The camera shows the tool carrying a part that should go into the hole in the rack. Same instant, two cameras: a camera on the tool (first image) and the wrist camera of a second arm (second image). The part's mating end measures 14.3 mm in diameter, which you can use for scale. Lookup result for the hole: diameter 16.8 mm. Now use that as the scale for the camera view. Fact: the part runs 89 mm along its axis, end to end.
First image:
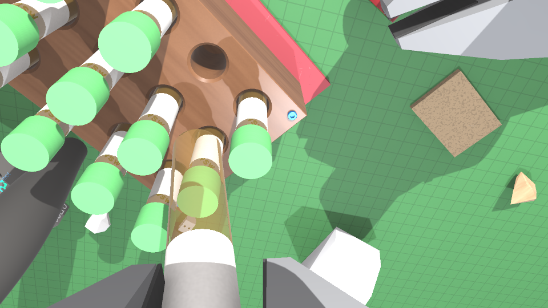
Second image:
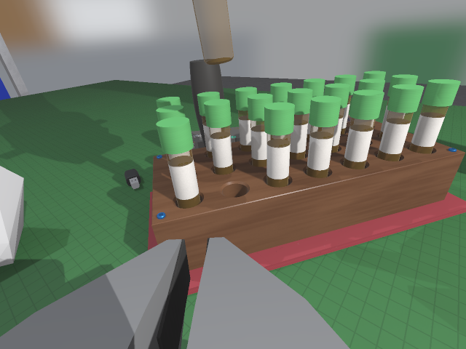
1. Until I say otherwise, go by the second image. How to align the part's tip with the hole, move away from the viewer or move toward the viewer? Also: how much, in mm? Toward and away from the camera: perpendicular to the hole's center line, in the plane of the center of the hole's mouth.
Away, 4 mm
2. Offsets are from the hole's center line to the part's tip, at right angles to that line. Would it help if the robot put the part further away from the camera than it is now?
Yes
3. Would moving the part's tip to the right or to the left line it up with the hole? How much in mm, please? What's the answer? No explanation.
Right, 2 mm
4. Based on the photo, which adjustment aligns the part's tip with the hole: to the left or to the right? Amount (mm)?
Right, 2 mm
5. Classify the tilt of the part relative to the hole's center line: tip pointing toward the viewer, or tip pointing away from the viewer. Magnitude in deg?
Away, 7°
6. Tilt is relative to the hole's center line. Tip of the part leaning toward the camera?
No
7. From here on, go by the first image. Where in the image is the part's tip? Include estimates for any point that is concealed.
(197, 147)
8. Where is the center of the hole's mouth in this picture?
(208, 63)
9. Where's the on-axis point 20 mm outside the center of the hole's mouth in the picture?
(203, 79)
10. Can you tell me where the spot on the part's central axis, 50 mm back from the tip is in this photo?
(200, 276)
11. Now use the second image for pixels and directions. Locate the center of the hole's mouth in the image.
(234, 188)
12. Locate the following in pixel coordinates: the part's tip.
(219, 60)
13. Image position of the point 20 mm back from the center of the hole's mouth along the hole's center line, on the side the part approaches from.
(232, 161)
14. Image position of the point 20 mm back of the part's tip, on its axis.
(211, 10)
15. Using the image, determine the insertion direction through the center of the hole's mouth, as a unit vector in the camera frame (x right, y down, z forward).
[0.07, 0.87, 0.50]
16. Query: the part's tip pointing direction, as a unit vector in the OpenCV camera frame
[0.14, 0.79, 0.60]
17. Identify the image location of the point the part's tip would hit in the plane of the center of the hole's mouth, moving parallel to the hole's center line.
(231, 192)
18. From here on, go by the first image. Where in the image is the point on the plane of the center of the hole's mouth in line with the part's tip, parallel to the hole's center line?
(218, 63)
